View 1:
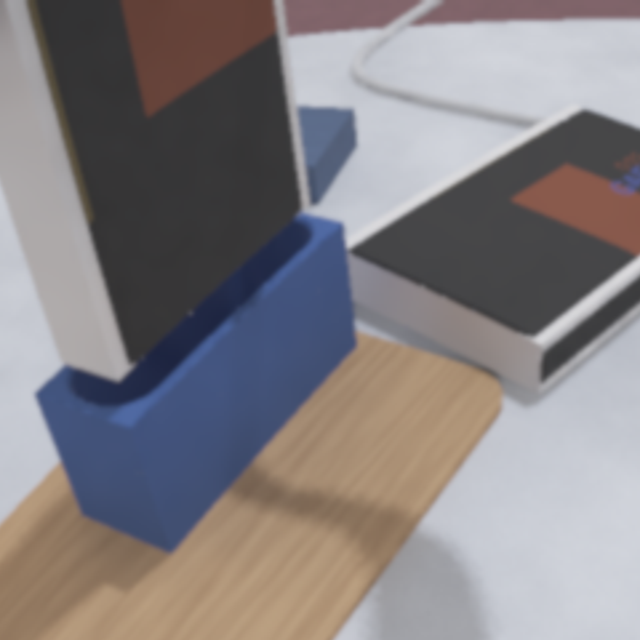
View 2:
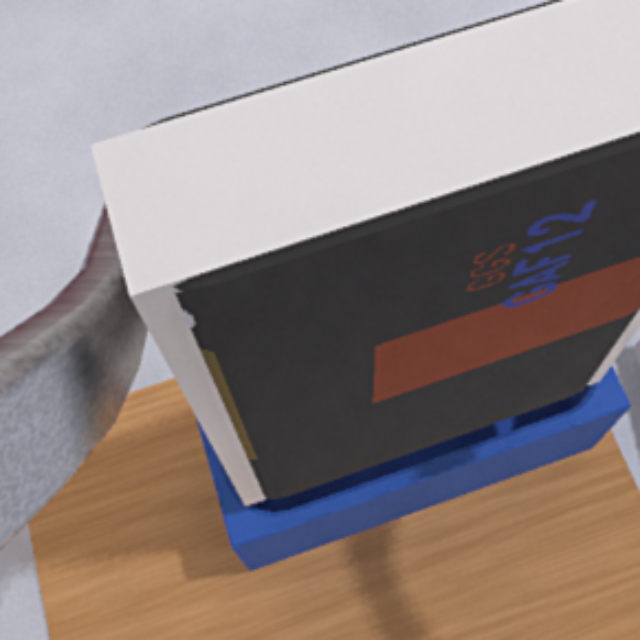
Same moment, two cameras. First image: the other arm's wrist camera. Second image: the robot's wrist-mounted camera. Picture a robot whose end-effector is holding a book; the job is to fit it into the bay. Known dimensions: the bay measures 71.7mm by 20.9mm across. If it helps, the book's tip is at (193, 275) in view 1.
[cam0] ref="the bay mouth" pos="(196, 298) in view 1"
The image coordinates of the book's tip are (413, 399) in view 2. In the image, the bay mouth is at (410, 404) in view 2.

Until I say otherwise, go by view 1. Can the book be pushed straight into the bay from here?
Yes. It's lined up and straight, so push it straight in.
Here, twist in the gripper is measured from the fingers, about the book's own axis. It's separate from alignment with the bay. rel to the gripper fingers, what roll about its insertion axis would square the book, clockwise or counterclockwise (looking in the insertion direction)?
clockwise
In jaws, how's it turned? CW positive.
-17°
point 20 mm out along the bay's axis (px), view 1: (178, 222)
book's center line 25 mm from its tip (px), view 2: (419, 360)
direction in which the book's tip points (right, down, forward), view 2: [0.04, 0.49, 0.87]
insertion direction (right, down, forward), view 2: [0.04, 0.49, 0.87]
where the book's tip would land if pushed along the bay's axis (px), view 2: (411, 408)
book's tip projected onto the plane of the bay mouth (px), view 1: (198, 299)
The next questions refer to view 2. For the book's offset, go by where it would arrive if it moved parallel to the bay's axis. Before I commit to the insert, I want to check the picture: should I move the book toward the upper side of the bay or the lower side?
Move it toward the upper side in the picture.
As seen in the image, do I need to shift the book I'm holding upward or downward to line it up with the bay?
upward
